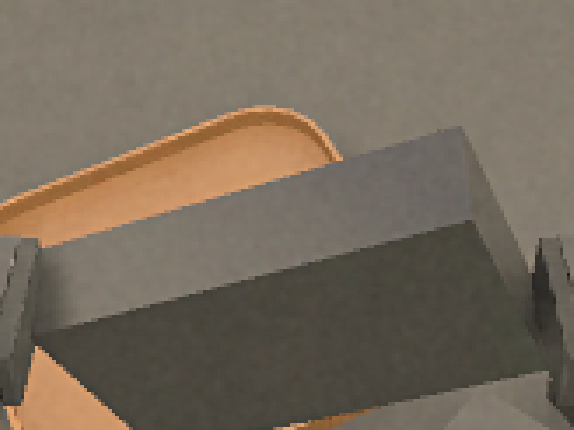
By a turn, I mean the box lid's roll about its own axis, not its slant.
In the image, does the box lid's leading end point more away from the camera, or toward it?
Away

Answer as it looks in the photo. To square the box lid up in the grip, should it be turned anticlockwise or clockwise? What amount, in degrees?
24° clockwise

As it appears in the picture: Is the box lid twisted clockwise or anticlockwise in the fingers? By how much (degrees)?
24° anticlockwise
